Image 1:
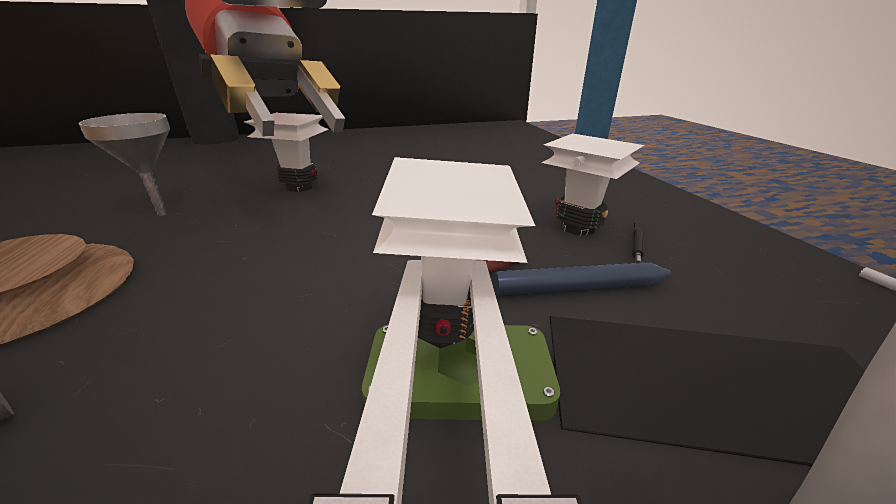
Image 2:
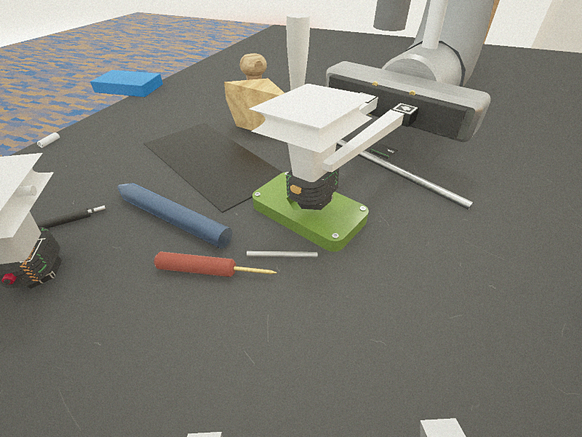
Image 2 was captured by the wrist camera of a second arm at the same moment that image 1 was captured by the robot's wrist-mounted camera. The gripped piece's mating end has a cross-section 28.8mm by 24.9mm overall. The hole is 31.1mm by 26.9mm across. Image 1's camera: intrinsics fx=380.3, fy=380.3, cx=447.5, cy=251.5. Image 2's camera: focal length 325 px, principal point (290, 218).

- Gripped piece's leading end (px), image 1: (441, 327)
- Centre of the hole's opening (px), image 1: (467, 359)
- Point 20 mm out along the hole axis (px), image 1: (468, 326)
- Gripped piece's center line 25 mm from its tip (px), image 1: (444, 284)
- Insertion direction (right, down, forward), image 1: [-0.01, 0.87, 0.50]
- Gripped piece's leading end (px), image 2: (312, 199)
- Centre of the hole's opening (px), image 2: (305, 200)
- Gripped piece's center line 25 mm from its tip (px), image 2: (312, 169)
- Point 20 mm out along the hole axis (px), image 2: (306, 179)
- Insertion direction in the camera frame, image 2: [0.00, 0.75, 0.67]
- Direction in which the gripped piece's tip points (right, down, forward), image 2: [0.04, 0.78, 0.62]
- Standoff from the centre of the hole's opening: 12 mm
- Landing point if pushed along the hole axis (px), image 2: (312, 212)
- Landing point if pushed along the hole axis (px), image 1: (441, 346)

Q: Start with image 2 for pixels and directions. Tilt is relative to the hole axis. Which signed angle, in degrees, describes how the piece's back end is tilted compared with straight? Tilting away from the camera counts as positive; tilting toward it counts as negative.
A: +3.4°

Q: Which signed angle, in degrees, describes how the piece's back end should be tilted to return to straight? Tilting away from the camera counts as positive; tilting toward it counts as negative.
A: -3.4°

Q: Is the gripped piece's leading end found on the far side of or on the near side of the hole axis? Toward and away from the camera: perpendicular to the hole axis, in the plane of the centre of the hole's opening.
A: Near side

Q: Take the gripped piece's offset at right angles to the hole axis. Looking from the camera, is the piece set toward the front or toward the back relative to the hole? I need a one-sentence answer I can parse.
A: It is set toward the front.

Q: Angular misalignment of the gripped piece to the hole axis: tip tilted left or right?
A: Right

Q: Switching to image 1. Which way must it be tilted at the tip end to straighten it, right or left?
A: right

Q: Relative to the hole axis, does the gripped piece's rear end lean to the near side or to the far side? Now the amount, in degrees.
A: 1.3° to the near side

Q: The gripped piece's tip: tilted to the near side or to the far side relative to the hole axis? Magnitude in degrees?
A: 1.3° to the far side
